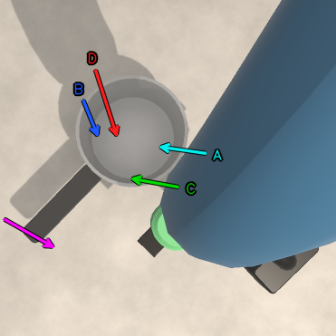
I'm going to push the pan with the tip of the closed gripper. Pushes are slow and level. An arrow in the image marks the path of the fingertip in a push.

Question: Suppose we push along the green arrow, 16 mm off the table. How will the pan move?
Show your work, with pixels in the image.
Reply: The push goes from (177, 186) to (132, 178).
In the image, it goes mostly left.
The center of mass is at (128, 139).
The push's line passes below the center of mass.
Pushing left, below the center of mass, turns it clockwise.
Answer: It slides, and turns clockwise by about 15° (seen from above).
